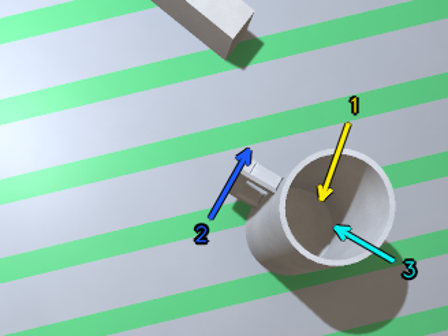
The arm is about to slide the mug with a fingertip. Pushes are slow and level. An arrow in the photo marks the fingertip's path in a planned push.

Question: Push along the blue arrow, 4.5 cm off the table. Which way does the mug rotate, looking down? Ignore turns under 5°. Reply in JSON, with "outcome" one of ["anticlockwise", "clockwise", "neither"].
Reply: {"outcome": "clockwise"}
